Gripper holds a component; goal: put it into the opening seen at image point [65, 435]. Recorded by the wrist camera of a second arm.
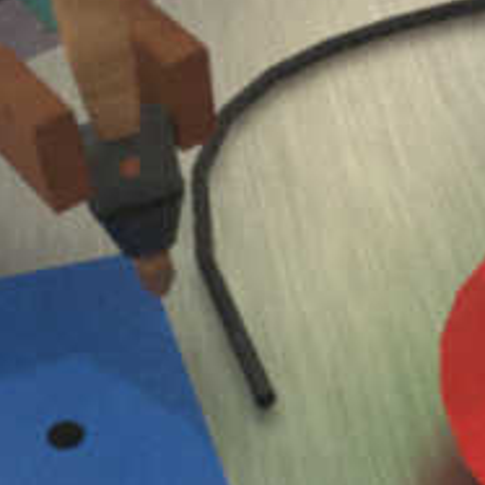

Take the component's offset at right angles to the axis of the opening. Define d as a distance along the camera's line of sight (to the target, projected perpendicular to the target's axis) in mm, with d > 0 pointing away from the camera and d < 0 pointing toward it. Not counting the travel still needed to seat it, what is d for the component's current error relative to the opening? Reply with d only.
12.9

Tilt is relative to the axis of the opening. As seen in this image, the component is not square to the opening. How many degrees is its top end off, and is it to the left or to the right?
6 degrees, to the left

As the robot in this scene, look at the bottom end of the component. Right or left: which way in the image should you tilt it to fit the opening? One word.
left

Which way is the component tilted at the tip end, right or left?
Right

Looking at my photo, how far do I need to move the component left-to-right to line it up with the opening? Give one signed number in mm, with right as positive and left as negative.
-24.1 mm

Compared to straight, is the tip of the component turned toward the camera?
No
